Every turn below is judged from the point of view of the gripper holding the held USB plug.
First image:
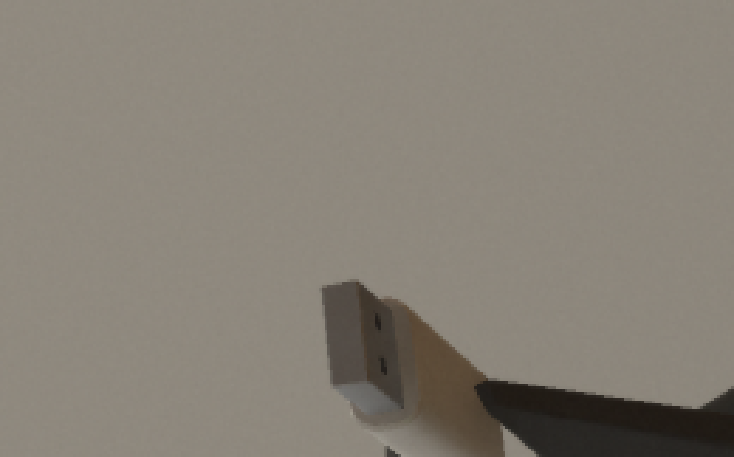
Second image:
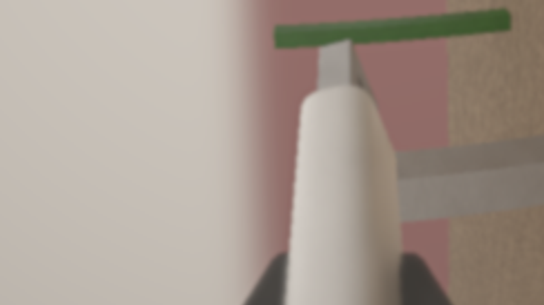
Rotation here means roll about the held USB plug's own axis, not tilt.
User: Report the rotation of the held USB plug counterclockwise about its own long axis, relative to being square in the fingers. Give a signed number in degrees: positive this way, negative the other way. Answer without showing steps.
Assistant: 18

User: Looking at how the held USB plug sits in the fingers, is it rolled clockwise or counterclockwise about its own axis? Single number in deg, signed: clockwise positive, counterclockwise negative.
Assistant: -18
